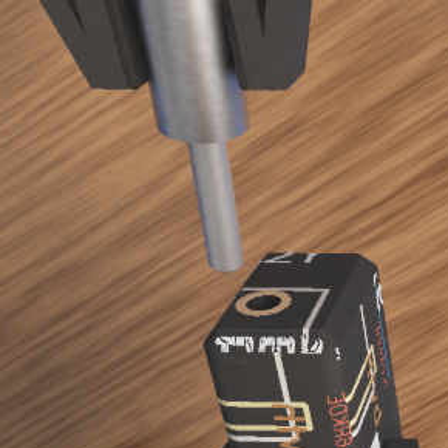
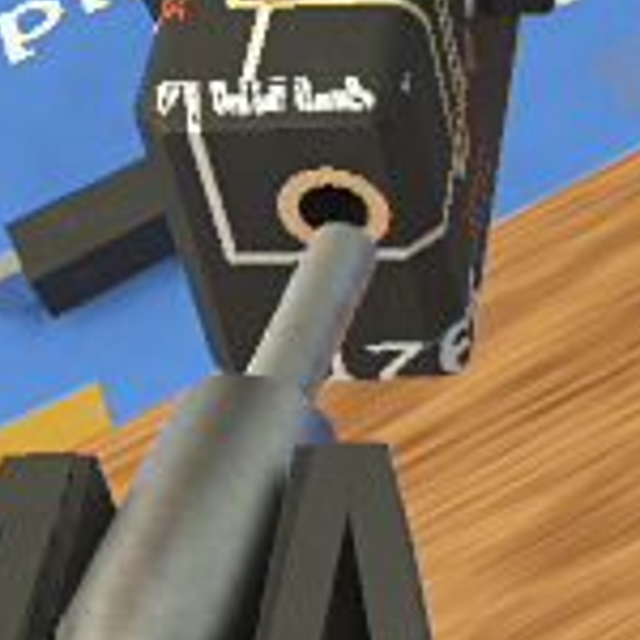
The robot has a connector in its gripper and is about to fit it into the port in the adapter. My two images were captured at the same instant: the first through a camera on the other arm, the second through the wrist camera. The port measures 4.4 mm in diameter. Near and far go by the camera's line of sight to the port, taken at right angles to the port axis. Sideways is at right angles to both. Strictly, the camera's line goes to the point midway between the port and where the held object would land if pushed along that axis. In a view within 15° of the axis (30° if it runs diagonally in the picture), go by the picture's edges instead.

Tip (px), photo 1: (226, 266)
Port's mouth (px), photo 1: (263, 302)
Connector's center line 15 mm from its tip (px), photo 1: (207, 149)
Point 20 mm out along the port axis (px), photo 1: (228, 144)
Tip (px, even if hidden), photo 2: (347, 244)
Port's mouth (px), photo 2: (333, 210)
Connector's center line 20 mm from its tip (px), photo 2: (243, 465)
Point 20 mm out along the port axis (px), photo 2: (284, 450)
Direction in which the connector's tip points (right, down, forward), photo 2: [0.11, -0.64, 0.76]
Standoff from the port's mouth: 0.63 cm
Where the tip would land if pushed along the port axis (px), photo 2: (361, 173)
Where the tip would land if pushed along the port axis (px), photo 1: (238, 313)
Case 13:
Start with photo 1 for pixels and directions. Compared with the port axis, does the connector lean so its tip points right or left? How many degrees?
4 degrees left
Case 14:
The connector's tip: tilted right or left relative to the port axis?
Left
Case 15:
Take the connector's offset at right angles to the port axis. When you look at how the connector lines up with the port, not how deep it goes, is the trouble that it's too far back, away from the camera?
No
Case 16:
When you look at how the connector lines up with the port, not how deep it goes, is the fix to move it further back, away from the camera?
Yes
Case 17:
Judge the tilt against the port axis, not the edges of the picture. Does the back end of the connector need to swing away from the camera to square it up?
Yes
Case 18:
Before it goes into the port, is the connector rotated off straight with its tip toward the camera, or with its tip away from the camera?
It's rotated with its tip away from the camera.
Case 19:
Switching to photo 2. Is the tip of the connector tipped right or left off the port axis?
Right
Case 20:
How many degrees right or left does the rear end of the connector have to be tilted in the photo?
9° right.
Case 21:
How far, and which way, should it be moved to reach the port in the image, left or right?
1.2 mm left
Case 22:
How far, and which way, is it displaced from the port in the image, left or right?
1.2 mm right
